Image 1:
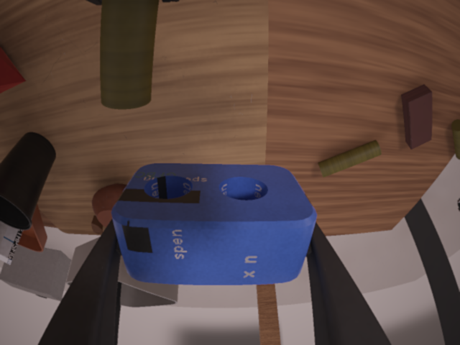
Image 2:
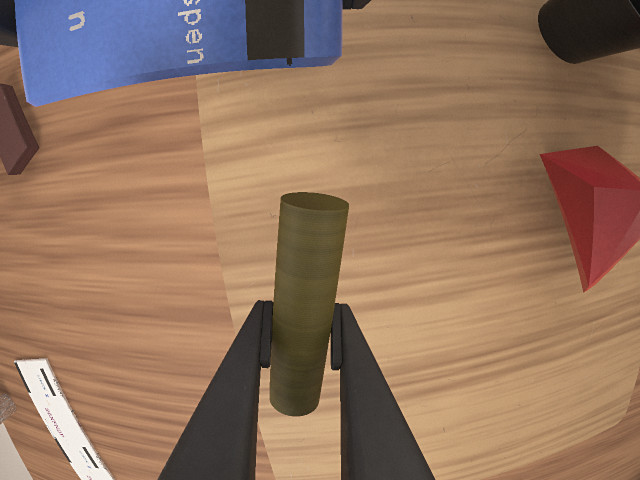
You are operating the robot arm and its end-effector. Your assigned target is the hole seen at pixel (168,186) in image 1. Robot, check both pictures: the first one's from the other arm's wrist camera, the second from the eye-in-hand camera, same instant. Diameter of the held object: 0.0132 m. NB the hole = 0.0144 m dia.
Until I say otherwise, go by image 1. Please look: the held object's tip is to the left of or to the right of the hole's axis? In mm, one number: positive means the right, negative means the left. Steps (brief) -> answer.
Leading end at (126, 99), hole at (168, 186)
Gap along the axis ≈ 25.8 mm
Pushed straight in, it lands at (134, 189)
Its miss has a component of 33.7 px to the left
Scale that way ≈ 3.38 px/mm
Offset = 33.7 / 3.38 = 10.0 mm
Answer: -10.0
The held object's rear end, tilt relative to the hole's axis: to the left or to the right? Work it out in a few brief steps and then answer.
Leading end at (126, 99)
20 mm back along its center line: (128, 20)
If it were straight, that would be at (125, 22)
The difference has a component of 4.6 px to the right
At about 4.12 px/mm, that's 4.6 / 4.12 = 1.1 mm
Its rear end leans asin(1.1 / 20) = 3° that way, so its leading end points to the left
Answer: Right
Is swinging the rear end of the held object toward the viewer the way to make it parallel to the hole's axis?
No
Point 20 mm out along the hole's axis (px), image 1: (164, 119)
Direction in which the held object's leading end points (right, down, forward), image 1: [-0.17, 0.80, 0.57]
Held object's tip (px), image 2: (315, 200)
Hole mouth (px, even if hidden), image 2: (258, 63)
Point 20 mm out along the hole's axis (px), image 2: (264, 168)
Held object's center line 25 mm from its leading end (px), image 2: (303, 311)
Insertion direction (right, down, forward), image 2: [-0.01, -0.85, -0.53]
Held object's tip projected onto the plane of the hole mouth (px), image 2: (313, 62)
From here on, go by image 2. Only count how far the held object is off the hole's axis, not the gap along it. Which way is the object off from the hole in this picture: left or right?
right
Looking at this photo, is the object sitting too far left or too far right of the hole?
It's sitting too far right.
